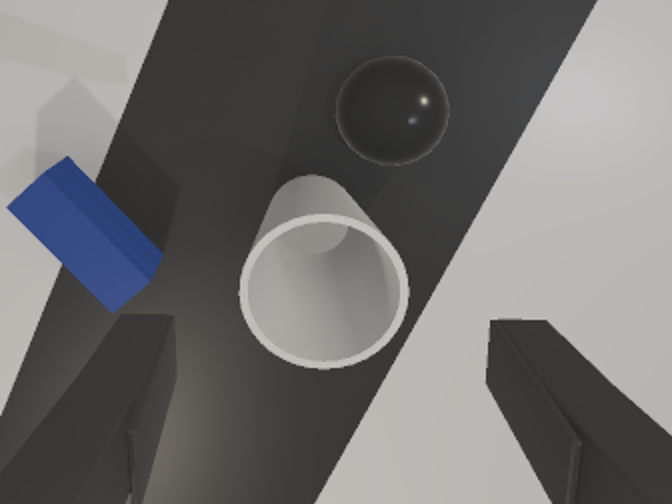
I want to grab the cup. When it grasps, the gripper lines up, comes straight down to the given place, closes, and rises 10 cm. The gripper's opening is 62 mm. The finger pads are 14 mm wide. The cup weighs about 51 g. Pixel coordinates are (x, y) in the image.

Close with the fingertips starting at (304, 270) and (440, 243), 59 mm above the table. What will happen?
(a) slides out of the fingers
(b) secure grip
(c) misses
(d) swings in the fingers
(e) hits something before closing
b
